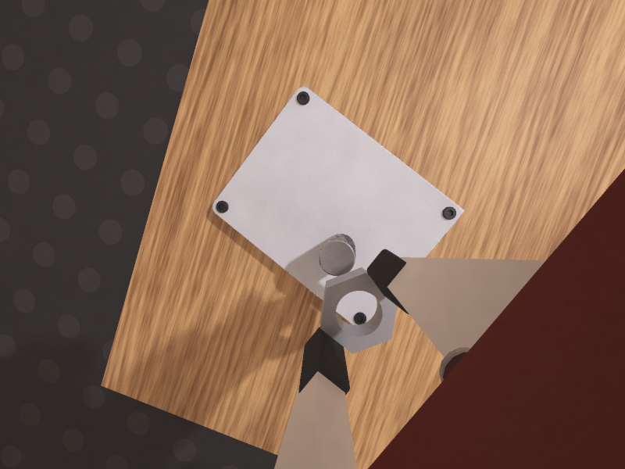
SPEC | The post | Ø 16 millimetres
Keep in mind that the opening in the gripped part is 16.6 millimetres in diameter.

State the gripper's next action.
Swing the gripped part's rear end 5° left, pivoting on its leading end. Shift the gripped part 8 mm left and 16 mm up in the image. Then slide it straight on.

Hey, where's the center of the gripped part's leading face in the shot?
[355, 304]

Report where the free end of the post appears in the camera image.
[336, 258]

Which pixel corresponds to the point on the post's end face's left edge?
[319, 258]

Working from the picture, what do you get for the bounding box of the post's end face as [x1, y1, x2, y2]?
[319, 241, 354, 275]

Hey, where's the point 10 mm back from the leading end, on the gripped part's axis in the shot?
[358, 311]

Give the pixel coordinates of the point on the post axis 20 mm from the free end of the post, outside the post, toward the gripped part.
[334, 265]

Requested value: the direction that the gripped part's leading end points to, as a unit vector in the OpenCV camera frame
[0.02, -0.07, 1.00]

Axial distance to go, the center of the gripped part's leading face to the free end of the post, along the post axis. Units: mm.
Hard to tell from nearly end-on: roughly 8 to 25 mm. A side view would help.

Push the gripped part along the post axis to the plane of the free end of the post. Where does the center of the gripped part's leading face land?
[355, 296]
